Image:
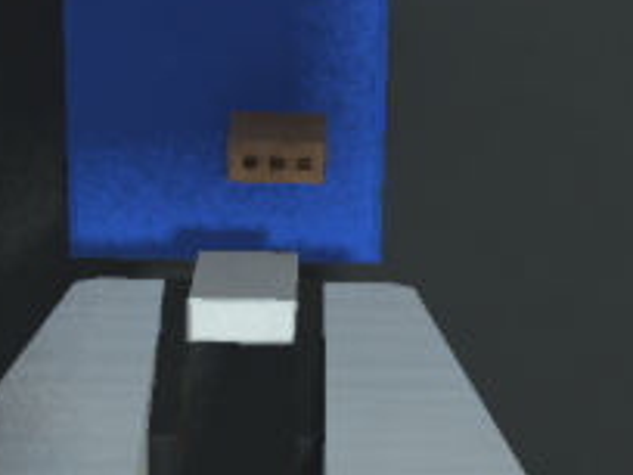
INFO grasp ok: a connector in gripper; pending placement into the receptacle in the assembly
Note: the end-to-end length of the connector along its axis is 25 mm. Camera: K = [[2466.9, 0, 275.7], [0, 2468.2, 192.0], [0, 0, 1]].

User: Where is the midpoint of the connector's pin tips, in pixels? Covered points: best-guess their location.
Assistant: (251, 253)

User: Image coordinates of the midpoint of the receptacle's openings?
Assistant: (277, 164)

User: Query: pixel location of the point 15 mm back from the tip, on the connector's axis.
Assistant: (245, 293)

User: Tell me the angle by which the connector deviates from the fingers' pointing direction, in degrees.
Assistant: 16

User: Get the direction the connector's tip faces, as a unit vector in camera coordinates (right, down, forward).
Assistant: [0.02, -0.20, 0.98]

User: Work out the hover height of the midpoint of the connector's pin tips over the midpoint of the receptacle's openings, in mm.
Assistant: 13

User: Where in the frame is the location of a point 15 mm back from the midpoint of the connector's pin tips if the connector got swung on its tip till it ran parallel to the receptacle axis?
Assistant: (244, 329)

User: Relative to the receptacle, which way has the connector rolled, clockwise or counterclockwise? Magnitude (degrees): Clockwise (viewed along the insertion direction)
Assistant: 0°

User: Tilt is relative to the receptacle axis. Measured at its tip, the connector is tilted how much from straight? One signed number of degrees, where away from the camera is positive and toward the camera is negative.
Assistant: +12°

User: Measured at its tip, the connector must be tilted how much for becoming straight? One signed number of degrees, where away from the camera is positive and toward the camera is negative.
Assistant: -12°

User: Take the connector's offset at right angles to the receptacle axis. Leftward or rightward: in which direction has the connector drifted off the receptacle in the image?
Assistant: Leftward

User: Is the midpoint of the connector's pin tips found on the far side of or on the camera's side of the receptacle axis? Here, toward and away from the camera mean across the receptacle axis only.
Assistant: Far side
